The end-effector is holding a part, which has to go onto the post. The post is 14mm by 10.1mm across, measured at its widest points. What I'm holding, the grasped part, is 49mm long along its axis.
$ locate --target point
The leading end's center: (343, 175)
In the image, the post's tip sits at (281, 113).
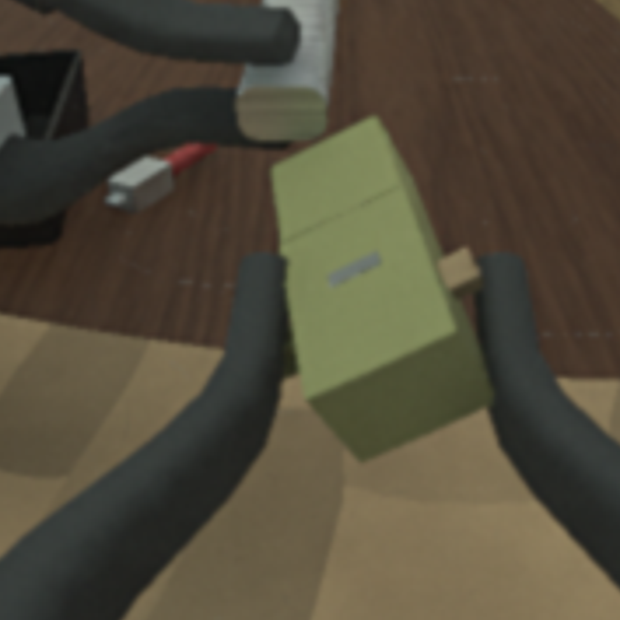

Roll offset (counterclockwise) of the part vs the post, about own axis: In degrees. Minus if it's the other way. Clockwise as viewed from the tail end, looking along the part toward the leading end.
24.0

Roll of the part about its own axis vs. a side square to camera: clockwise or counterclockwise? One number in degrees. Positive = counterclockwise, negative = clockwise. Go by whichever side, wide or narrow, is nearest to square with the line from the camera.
13.8
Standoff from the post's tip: 2.0 mm
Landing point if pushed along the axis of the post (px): (343, 168)

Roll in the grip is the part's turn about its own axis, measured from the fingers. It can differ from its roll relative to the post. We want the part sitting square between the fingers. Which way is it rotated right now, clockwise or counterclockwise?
Right now it's rotated counterclockwise, by 25.1°.

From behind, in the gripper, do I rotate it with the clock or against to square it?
with

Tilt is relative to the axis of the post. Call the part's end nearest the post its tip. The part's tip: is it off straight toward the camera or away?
Away, by 6.2°.
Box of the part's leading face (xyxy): [268, 113, 414, 233]

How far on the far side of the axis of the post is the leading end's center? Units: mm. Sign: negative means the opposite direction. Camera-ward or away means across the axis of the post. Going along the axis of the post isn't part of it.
9.3

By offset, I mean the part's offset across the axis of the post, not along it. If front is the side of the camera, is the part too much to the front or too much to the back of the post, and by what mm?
Too much to the back, 9.3 mm.
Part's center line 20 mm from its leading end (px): (363, 250)

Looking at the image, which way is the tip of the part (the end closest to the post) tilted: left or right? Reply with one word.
left

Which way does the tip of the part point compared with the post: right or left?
Left
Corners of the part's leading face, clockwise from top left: (268, 167), (375, 113), (414, 182), (312, 233)
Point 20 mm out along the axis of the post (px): (267, 194)
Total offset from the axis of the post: 14.2 mm
